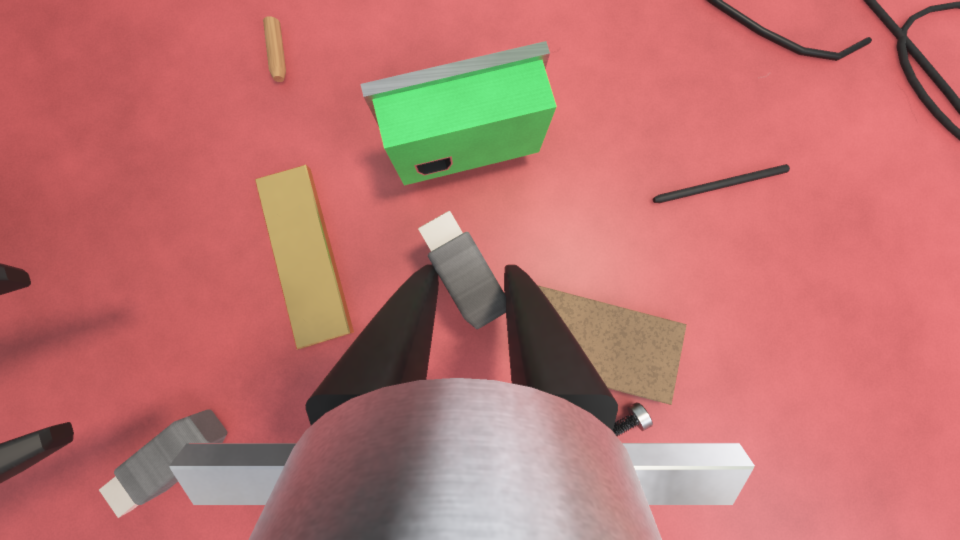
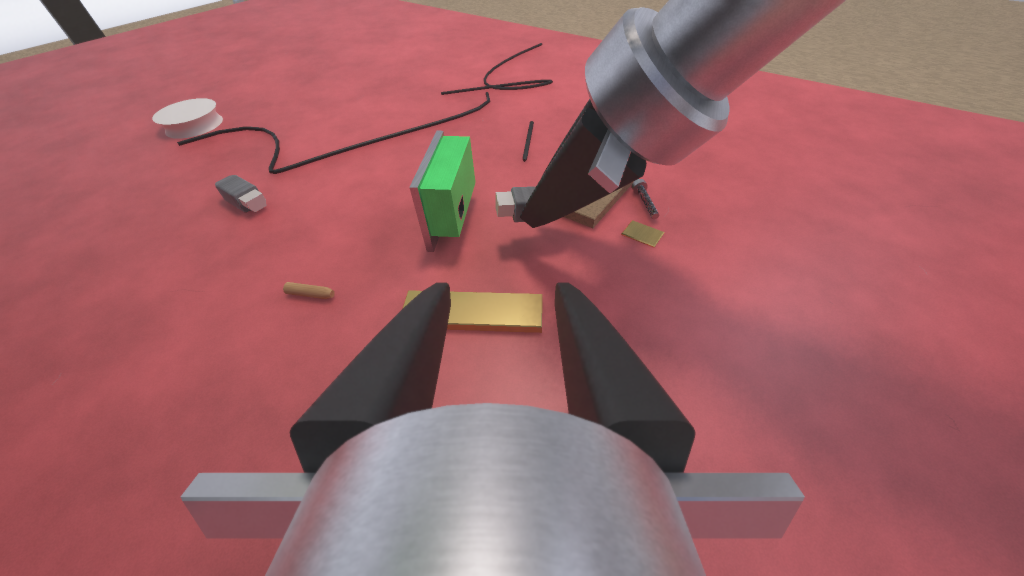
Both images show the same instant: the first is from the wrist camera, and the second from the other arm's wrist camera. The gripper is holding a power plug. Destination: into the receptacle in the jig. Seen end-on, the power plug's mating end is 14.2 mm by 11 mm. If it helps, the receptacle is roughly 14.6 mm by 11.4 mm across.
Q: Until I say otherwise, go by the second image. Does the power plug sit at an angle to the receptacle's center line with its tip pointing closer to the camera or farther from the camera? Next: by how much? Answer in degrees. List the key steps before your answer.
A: If it were straight, the power plug would be seen about 81° from end-on
It's seen about 98° from end-on
Its back end leans 98 - 81 = 17° farther from the camera, so its tip points closer to the camera
Answer: Closer, 17°
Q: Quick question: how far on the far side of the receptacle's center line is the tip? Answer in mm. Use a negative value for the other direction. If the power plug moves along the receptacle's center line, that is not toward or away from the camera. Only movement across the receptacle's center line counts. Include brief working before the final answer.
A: The second image: tip at [496, 205], receptacle at [461, 208]
The first image: tip at [434, 221], receptacle at [434, 166]
Let g be the gap along the axis, d the offset away from the second image's camera, and s the offset downward in the second image
s ≈ -2.7 mm
In the second image it looks 23.1 mm out along the axis: 0.97 g + 0.23 d = 23.1
In the first image it looks -5.5 mm across the axis (right is positive): 0.8 d - 0.61 s = -5.5
Solving: g = 25.9 mm, d = -8.9 mm
Answer: -8.9
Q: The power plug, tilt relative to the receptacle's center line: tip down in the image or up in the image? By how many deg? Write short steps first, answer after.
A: Tip at [496, 205]
10 mm back along its center line: [511, 204]
If it were straight, that would be at [511, 206]
The difference has a component of 1.3 px up in the image
At about 1.55 px/mm, that's 1.3 / 1.55 = 0.8 mm
Its back end leans asin(0.8 / 10) = 5° that way, so its tip points down in the image
Answer: Down, 5°
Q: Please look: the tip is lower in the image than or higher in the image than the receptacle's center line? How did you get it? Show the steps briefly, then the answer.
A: Tip at [496, 205], receptacle at [461, 208]
Gap along the axis ≈ 25.9 mm
Pushed straight in, it lands at [458, 204]
Its miss has a component of 4.1 px up in the image
Scale that way ≈ 1.51 px/mm
Offset = 4.1 / 1.51 = 2.7 mm
Answer: Higher
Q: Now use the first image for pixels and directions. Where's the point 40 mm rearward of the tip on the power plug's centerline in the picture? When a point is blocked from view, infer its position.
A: [484, 306]
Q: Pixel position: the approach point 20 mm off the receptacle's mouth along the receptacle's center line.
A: [445, 210]
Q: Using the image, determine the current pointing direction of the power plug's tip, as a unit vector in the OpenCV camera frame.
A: [-0.50, -0.86, 0.00]
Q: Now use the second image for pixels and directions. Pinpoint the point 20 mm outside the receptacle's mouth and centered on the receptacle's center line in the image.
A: [490, 209]
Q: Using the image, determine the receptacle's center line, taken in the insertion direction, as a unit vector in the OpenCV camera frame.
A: [-0.99, -0.06, 0.10]
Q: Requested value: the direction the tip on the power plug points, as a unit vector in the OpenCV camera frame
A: [-0.98, 0.08, -0.16]
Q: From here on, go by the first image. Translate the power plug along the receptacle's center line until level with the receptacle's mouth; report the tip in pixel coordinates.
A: [419, 162]
